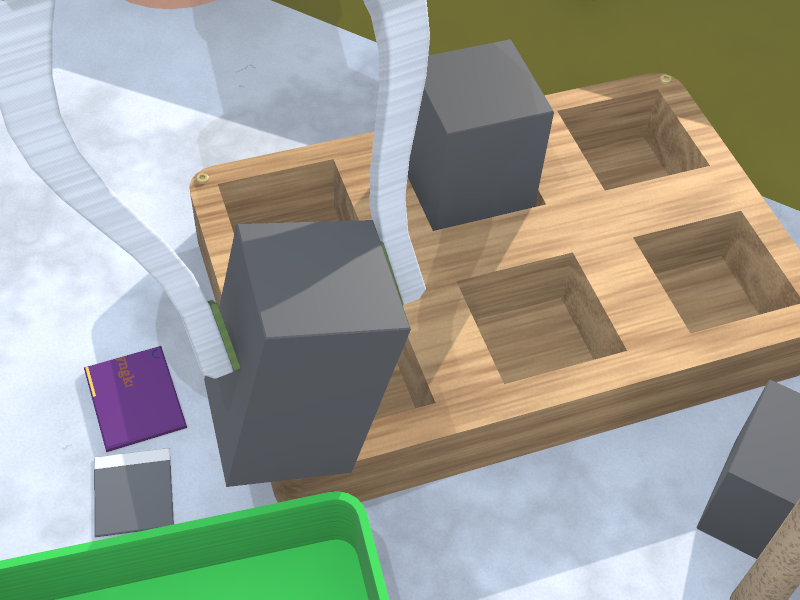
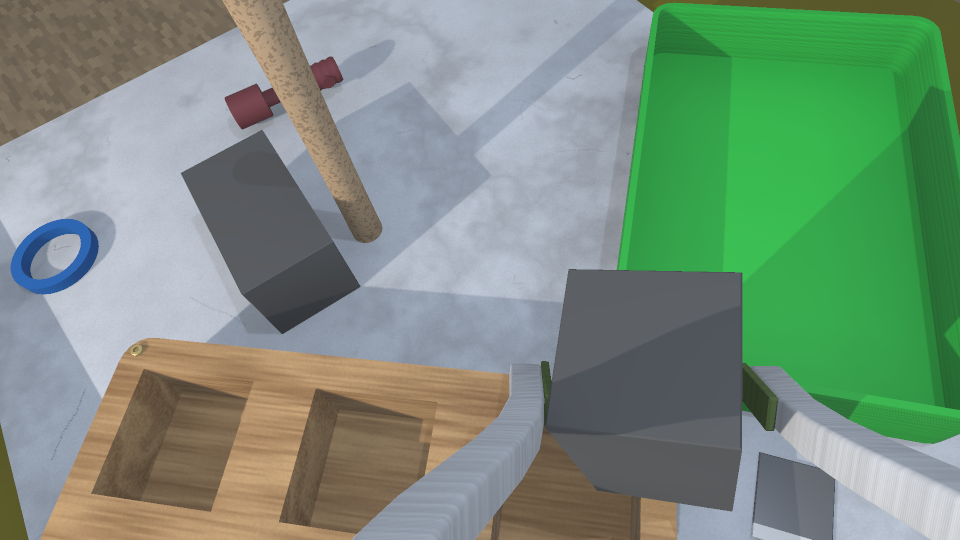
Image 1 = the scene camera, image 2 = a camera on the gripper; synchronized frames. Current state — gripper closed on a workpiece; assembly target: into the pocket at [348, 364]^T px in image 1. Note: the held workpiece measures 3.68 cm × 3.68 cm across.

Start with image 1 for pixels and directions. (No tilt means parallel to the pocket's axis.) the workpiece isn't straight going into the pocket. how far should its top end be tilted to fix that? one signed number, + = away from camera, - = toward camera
-2.8°

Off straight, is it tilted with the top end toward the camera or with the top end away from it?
Top away

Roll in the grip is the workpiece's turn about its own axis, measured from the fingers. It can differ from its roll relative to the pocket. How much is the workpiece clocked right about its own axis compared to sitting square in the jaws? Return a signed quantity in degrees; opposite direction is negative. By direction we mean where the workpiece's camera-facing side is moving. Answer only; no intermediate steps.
-10.2

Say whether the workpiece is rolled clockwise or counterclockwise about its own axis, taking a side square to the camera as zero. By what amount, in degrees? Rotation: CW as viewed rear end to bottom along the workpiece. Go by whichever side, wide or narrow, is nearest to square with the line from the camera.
Counterclockwise, 26.0 degrees

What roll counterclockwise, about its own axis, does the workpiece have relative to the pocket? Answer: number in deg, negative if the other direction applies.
-3.4

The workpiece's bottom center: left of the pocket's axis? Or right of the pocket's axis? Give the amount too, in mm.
Left, 22.3 mm

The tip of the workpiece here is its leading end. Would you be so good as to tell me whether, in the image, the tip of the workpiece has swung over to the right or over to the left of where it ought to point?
It has swung 12.2° over to the left.

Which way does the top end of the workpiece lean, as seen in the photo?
Right

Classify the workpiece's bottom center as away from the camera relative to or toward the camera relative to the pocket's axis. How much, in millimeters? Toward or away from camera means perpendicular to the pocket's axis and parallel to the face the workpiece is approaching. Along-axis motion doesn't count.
Toward, 23.5 mm
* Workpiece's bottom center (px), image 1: (276, 426)
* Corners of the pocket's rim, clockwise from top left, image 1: (265, 328), (391, 297), (435, 402), (301, 439)
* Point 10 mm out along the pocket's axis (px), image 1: (348, 346)
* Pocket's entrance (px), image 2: (568, 487)
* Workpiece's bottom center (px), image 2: (665, 436)
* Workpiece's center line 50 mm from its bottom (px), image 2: (651, 378)
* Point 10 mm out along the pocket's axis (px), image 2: (569, 481)
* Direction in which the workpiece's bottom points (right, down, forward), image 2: [0.32, 0.49, 0.81]
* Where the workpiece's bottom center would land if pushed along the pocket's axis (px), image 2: (663, 440)
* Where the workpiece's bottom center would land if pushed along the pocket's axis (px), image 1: (277, 434)
